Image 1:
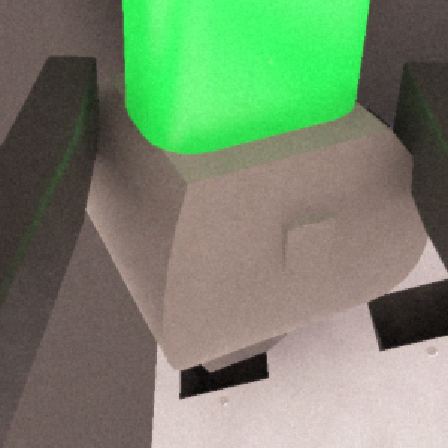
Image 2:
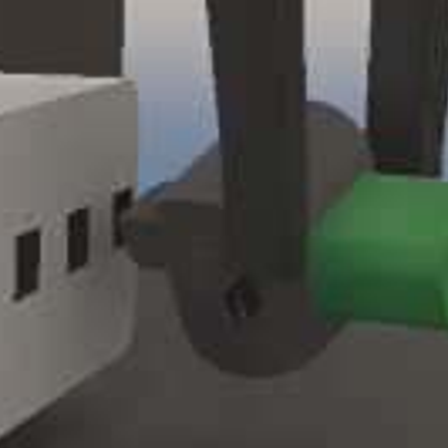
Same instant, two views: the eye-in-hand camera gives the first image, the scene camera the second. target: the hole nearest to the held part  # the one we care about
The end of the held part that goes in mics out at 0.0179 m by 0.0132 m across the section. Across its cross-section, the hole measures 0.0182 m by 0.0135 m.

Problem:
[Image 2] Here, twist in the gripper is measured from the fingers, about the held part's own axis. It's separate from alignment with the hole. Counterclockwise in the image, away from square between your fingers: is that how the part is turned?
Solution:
Yes

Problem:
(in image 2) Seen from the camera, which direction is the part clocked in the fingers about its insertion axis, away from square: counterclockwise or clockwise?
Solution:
counterclockwise

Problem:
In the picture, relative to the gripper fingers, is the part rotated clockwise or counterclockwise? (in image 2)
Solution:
It's rotated counterclockwise.

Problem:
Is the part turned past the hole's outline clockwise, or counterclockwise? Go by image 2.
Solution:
counterclockwise

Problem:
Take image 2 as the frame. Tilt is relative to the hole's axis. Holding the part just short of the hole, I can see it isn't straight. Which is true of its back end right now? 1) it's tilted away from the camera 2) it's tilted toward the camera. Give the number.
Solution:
2

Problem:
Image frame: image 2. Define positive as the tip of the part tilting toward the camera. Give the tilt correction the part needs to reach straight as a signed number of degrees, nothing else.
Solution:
21

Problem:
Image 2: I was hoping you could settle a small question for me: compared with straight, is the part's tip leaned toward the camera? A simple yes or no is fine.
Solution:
No

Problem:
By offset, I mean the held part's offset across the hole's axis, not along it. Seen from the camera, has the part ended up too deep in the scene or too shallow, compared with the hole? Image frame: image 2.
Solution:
Too shallow

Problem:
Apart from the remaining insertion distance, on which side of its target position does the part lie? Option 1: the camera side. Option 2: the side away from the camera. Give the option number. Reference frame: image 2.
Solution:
1

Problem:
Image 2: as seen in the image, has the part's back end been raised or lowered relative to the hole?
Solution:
it's been lowered.

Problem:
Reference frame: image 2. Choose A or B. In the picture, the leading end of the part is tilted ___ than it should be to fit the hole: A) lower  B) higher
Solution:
B
